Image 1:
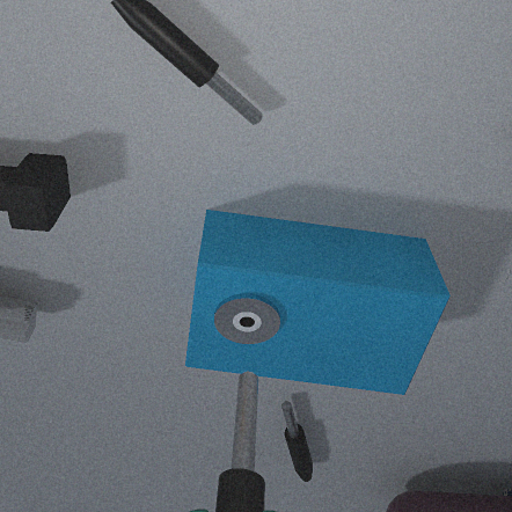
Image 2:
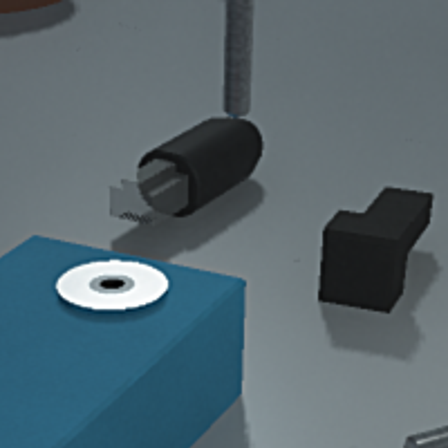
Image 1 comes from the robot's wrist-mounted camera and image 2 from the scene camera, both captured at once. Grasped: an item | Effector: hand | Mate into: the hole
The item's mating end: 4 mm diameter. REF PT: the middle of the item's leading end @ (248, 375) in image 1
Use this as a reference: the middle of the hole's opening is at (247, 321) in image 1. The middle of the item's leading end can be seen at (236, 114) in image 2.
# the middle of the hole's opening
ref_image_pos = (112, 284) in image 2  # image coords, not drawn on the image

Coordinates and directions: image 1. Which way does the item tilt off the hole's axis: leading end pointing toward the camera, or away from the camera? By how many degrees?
toward, 1°

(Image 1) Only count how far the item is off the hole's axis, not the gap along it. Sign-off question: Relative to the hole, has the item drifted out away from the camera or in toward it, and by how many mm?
In toward the camera, 21 mm

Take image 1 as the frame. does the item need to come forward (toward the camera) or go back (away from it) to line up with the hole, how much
back, 21 mm

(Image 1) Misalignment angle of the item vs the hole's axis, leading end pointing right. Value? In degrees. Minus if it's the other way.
2

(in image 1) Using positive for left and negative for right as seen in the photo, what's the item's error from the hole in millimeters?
-1 mm

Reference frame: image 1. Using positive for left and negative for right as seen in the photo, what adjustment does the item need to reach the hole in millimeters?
+1 mm
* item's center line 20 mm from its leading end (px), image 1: (240, 495)
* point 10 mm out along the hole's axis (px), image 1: (245, 355)
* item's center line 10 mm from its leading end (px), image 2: (238, 38)
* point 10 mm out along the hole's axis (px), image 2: (109, 224)
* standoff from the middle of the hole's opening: 2.9 cm
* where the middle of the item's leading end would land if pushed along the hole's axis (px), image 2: (231, 305)
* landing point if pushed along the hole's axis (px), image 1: (251, 265)

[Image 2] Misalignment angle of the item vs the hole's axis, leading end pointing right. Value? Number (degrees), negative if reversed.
0
